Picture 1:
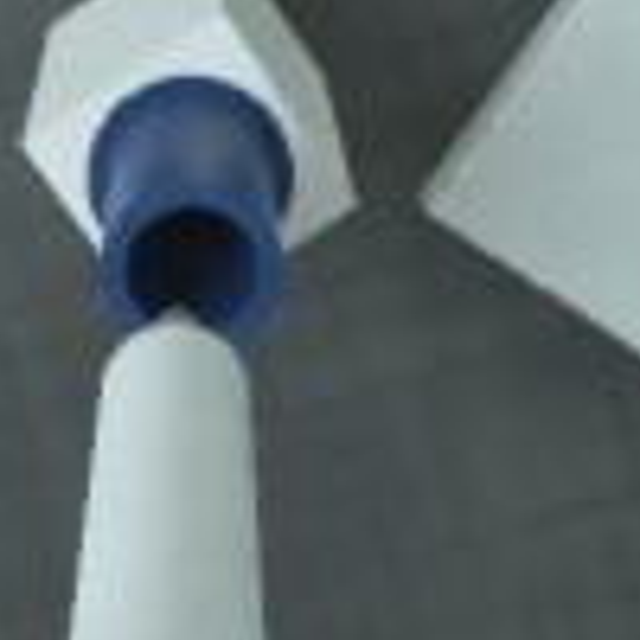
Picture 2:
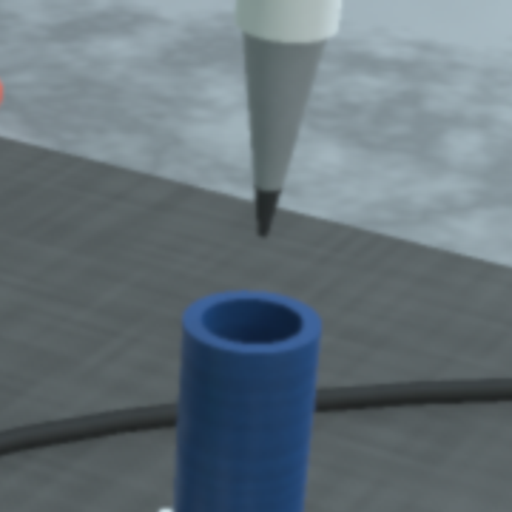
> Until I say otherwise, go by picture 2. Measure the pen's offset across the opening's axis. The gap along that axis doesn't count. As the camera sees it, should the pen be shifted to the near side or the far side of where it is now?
the near side
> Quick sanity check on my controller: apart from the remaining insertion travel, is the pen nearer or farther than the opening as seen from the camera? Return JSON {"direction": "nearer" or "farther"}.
{"direction": "farther"}
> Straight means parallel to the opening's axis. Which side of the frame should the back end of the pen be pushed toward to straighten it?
Left
